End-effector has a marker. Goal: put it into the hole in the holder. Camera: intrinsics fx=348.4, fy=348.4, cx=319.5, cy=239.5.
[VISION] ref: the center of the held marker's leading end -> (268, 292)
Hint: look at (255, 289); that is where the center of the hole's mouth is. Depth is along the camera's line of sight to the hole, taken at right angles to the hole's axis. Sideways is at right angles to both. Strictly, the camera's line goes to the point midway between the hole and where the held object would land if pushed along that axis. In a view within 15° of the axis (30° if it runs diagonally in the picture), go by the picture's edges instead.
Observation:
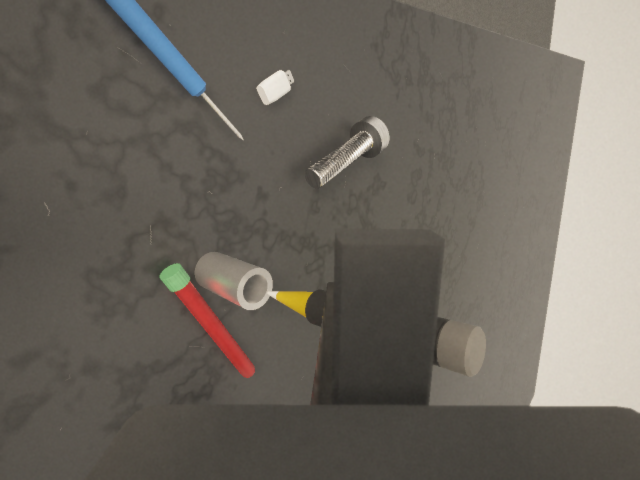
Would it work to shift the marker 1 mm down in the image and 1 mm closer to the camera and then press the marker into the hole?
Not yet. Tilt the marker's rear end 5° down in the image and 4° farther from the camera, pivoting on its leading end. Then make that move, and guide it straight in.
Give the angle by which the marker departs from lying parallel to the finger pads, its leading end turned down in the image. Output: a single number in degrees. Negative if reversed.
6
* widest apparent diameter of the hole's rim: 31 px
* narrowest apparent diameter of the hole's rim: 23 px
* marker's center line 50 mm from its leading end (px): (342, 313)
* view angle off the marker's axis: 39°
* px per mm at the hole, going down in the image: 1.9
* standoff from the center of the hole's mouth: 9 mm
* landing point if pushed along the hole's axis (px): (257, 288)
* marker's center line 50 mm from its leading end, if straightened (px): (343, 325)
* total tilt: 6°
